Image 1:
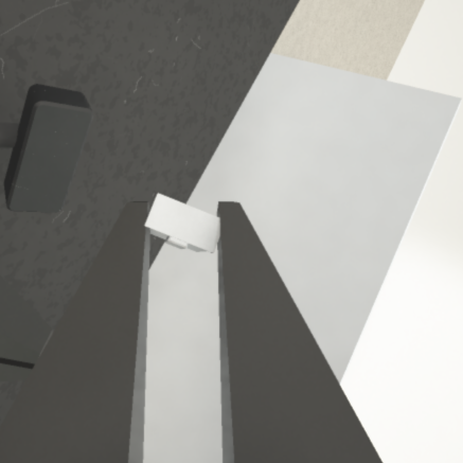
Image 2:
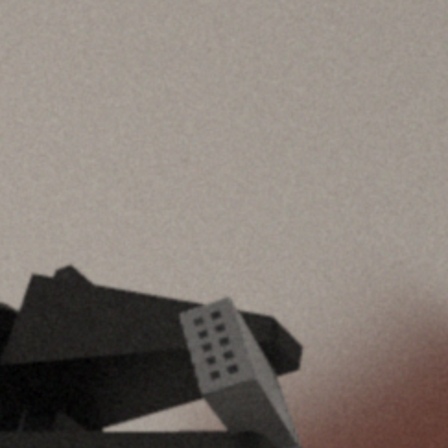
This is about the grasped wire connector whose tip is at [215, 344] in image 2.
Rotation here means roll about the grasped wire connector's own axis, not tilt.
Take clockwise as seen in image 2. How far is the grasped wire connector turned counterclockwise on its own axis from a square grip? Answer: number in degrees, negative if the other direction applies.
21
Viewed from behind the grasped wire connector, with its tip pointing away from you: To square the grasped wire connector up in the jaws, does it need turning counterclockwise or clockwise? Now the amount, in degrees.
Counterclockwise, 21°
